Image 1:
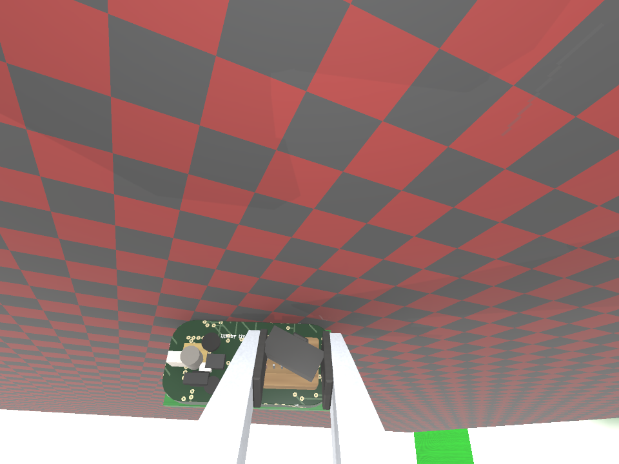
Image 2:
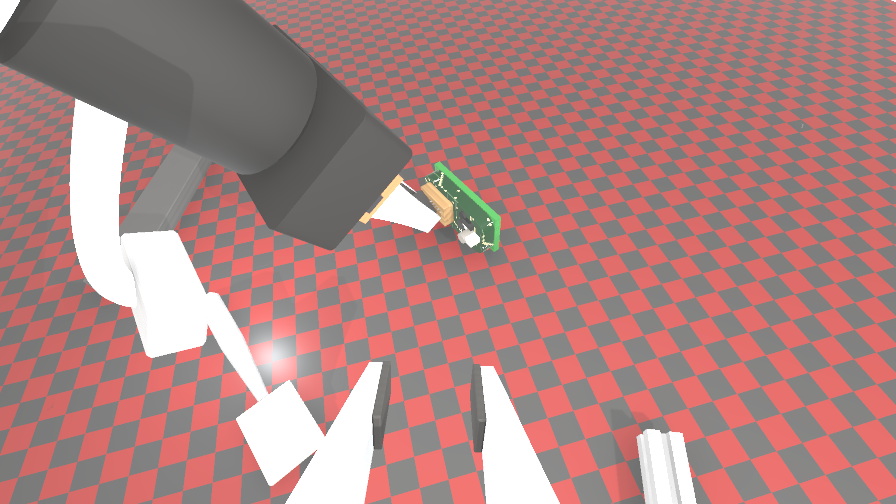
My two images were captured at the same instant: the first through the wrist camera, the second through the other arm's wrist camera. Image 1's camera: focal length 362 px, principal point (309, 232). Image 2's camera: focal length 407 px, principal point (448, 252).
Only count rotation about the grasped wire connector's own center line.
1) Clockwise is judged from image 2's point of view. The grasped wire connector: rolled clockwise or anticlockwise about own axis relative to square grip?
Clockwise

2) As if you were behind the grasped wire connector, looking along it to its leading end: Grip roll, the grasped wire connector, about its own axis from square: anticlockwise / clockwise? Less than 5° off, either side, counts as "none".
Clockwise

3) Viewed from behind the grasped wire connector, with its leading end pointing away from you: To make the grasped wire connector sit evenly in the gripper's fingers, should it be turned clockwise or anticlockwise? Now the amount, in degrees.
Anticlockwise, 26.1°
